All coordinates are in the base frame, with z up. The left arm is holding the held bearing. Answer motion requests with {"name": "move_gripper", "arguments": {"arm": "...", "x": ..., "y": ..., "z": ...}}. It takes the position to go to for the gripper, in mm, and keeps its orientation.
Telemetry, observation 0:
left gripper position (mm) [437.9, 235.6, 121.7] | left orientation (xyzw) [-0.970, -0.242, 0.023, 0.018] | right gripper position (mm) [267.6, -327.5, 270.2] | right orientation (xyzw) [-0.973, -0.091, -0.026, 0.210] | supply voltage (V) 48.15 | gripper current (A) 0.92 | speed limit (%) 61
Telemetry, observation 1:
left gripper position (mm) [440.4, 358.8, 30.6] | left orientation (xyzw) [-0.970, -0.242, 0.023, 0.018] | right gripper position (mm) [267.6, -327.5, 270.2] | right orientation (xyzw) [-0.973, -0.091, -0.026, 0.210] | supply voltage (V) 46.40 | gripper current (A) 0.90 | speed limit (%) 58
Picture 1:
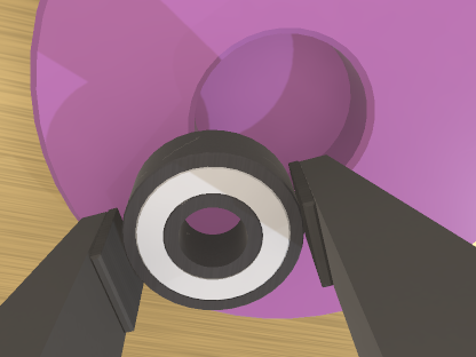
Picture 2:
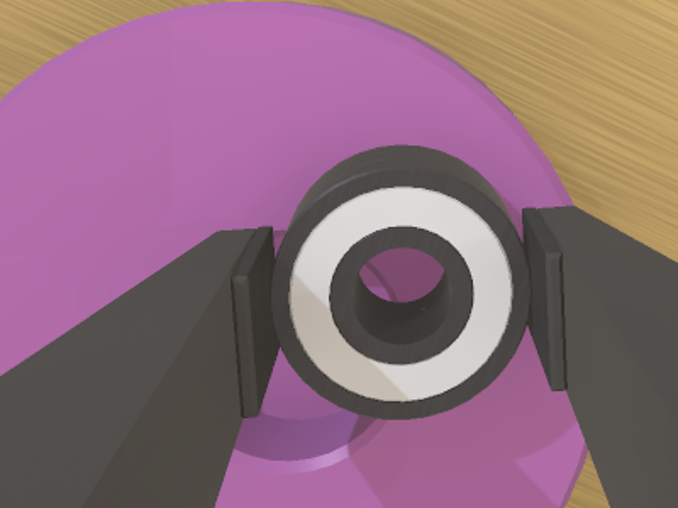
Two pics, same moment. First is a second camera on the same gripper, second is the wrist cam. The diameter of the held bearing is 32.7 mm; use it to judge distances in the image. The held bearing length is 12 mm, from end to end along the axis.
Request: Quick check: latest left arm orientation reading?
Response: [-0.970, -0.242, 0.023, 0.018]
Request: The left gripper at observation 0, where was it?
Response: [437.9, 235.6, 121.7]
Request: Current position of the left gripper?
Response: [440.4, 358.8, 30.6]
